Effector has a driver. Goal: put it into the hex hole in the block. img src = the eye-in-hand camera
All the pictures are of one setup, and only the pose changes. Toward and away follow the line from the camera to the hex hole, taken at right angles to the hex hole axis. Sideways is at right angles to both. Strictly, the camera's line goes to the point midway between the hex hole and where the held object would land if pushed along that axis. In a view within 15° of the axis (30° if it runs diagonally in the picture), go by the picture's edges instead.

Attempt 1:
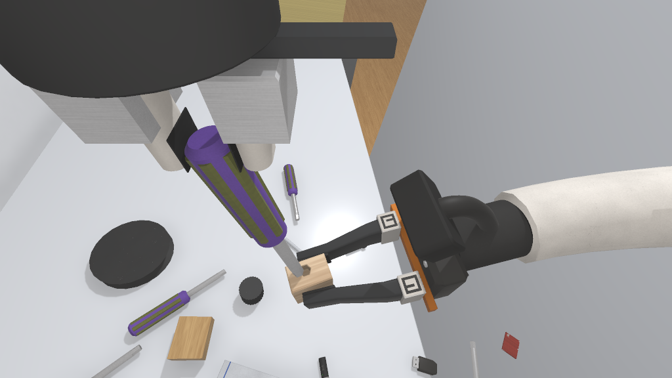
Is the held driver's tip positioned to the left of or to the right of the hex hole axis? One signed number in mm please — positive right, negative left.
-5.0
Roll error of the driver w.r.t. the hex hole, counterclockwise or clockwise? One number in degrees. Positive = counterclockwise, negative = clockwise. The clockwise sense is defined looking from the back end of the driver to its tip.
2.2
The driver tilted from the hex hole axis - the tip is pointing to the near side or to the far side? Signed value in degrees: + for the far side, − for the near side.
-7.9
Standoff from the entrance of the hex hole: 0.8 mm

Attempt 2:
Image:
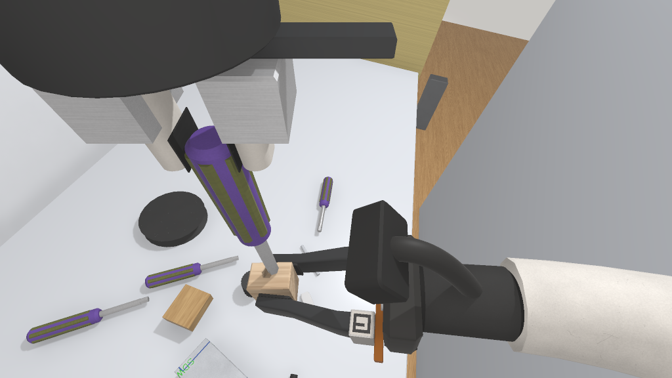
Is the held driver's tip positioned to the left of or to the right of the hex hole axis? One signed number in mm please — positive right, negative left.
4.9
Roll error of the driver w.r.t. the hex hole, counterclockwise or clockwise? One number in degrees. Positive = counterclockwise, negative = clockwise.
19.8
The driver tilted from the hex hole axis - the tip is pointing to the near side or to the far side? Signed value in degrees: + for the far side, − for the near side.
2.6
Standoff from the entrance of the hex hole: 1.1 mm

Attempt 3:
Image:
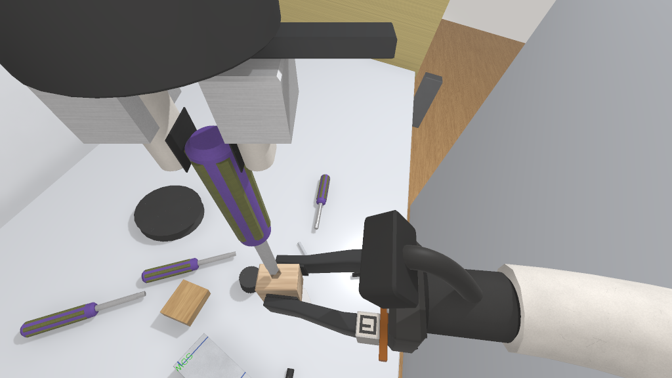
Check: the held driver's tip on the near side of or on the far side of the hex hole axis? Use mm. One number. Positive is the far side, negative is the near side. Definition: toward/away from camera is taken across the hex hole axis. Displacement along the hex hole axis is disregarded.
0.0
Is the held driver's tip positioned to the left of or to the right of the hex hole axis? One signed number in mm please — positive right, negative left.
0.0
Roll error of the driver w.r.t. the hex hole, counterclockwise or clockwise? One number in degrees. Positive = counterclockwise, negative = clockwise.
0.0
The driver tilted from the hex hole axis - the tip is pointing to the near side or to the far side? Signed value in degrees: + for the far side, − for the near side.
0.0
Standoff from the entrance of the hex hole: 7.4 mm

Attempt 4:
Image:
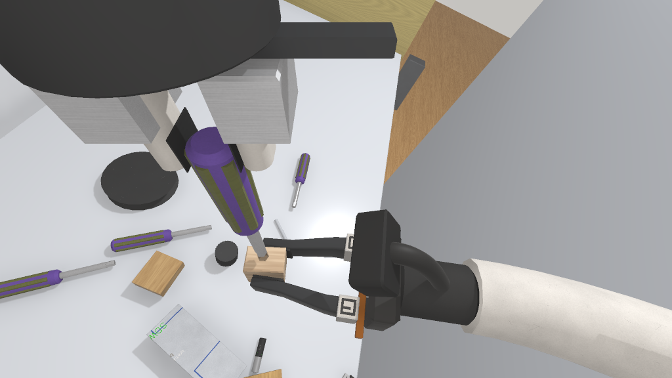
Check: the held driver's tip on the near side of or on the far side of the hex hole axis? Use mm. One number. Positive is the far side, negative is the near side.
0.0
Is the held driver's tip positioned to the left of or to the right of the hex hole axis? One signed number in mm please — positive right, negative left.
-0.1
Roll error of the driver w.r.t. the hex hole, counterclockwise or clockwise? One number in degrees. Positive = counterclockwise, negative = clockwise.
7.1
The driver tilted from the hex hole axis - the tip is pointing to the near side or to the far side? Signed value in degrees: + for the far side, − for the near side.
0.0
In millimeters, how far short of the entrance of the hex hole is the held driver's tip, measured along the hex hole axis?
Unclear from this far: roughly 0 to 24 mm. A closer look would settle it.

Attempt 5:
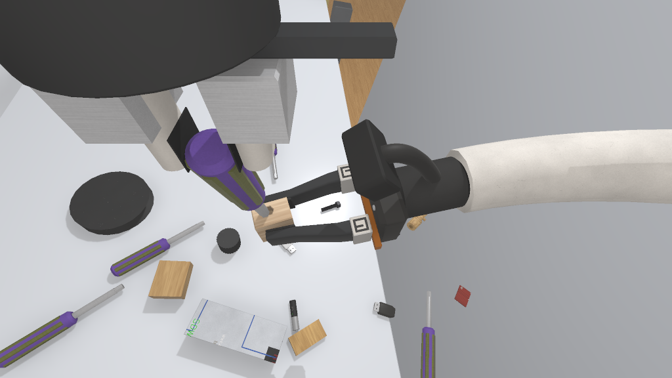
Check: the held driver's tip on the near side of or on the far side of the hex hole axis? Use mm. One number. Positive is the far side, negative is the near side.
-1.2
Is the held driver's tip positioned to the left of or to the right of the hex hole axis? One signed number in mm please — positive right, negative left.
-3.6
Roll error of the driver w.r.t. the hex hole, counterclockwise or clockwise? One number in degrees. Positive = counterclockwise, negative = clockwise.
0.0
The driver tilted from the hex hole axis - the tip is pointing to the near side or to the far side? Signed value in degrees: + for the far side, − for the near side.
12.3
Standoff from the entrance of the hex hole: 0.9 mm

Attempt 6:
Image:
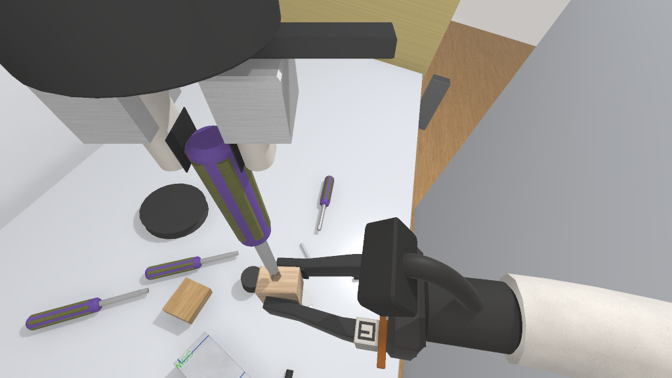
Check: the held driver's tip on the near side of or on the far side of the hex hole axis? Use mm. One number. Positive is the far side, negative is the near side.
1.4
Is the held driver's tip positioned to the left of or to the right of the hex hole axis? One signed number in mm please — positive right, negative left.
0.8
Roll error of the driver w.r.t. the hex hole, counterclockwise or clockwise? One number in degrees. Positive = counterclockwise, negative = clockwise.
1.7
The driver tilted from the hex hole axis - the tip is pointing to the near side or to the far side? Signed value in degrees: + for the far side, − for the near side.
0.0
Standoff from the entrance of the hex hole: 8.9 mm

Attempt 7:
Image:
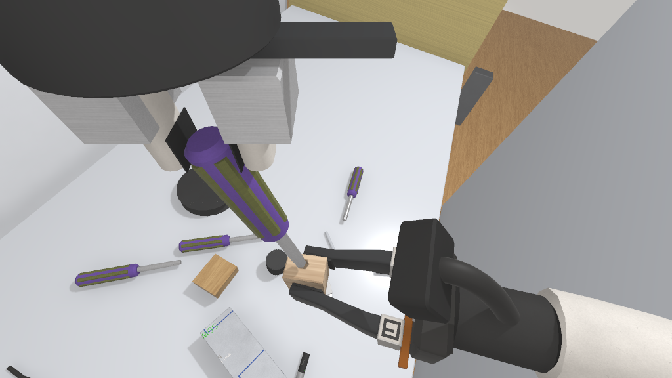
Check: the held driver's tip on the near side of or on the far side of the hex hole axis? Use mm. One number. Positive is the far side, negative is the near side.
-1.4
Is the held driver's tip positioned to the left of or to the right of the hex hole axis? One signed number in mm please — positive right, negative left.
-1.2
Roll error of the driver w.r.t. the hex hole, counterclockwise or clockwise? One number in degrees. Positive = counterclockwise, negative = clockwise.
8.5
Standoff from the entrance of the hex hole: 6.4 mm

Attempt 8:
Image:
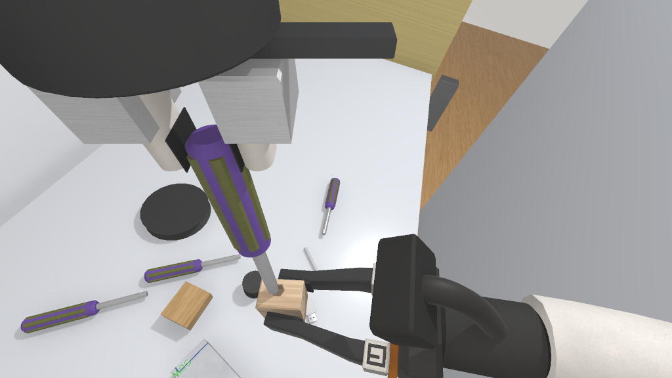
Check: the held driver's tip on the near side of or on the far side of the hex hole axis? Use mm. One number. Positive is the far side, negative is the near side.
2.0
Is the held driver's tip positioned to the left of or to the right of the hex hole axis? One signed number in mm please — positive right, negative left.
-2.5
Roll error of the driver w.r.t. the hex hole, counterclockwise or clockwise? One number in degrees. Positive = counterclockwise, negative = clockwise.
-11.2
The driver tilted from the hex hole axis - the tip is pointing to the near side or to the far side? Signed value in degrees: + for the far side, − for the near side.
-6.5
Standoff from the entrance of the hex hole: 0.6 mm
